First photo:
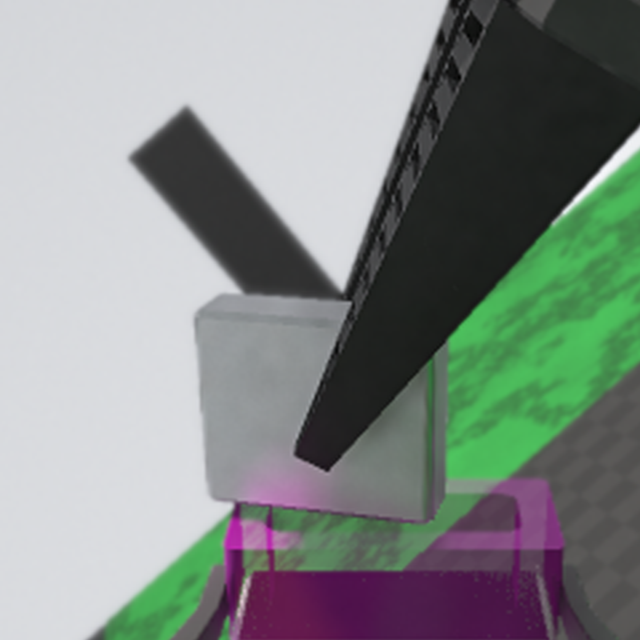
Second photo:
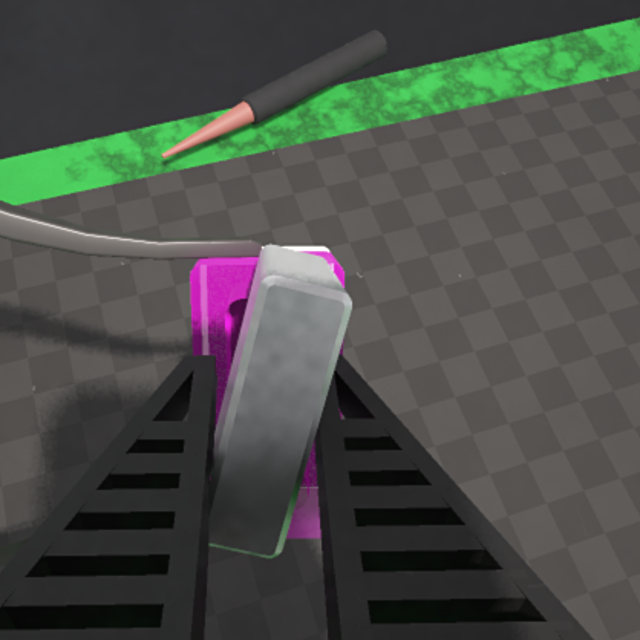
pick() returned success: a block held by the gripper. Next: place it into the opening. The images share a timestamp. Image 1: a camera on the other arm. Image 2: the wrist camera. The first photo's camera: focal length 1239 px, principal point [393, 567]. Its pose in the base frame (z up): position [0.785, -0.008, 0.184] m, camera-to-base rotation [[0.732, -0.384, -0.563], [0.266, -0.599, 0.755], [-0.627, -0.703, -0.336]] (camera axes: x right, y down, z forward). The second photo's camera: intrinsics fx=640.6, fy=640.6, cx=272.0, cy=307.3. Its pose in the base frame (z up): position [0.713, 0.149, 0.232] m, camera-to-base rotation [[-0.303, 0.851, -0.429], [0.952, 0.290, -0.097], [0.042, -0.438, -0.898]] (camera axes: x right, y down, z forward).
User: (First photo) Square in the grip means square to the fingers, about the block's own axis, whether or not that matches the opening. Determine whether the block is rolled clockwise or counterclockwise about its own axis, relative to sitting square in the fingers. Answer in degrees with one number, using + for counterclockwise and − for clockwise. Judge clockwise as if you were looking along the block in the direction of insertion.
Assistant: -15
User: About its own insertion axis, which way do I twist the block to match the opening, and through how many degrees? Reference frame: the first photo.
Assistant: Counterclockwise, through 15 degrees.
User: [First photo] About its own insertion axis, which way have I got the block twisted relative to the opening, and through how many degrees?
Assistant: Clockwise, through 15 degrees.
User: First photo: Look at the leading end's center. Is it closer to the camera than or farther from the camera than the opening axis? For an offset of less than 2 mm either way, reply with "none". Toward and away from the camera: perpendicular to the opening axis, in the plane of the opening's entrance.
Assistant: none
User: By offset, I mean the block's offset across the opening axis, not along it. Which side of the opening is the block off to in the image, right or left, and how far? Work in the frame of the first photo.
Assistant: Left, 10.5 mm
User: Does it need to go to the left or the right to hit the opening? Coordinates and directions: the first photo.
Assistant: right
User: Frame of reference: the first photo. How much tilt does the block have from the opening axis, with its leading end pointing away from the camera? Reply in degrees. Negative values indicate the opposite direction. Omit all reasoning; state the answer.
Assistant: 0
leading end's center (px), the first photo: [326, 500]
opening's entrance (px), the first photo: [393, 512]
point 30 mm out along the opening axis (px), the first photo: [393, 324]
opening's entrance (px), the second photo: [268, 408]
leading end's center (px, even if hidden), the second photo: [269, 354]
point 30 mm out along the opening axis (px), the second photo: [270, 496]
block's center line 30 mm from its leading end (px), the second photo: [271, 426]
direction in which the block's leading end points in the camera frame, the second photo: [-0.02, -0.22, 0.97]
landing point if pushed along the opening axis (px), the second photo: [268, 350]
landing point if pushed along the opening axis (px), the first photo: [326, 511]
